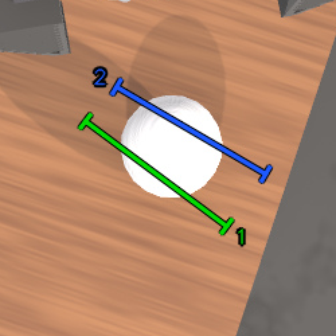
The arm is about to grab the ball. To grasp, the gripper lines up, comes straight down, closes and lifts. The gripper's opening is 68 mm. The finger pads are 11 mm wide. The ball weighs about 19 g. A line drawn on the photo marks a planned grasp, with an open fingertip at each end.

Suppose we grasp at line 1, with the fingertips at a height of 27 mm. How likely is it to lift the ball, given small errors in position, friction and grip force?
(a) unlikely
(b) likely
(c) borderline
a
